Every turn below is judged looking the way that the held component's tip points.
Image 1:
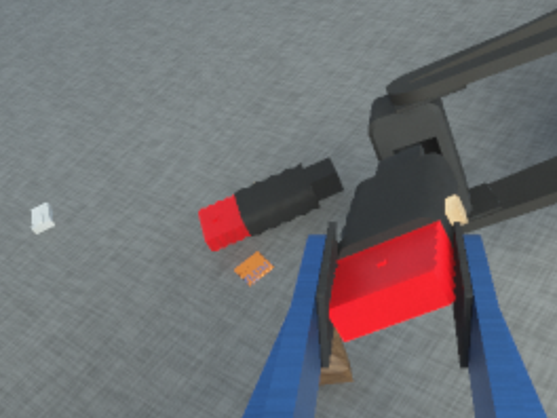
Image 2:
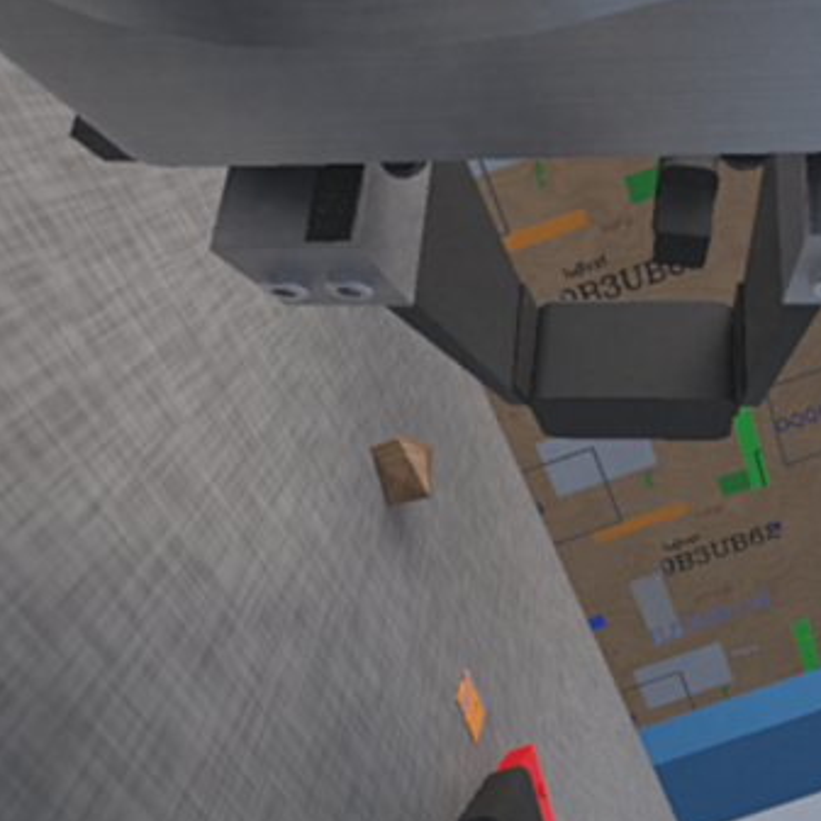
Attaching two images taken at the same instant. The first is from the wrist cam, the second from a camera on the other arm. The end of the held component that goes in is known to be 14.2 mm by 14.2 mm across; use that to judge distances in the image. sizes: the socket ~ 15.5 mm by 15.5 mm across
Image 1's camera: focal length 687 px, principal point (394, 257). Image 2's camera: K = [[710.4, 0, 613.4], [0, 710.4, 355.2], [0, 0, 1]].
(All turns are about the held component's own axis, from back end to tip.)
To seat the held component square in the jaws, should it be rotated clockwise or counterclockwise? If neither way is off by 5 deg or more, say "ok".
Clockwise

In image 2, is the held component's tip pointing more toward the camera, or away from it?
Toward

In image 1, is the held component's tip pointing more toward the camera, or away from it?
Away
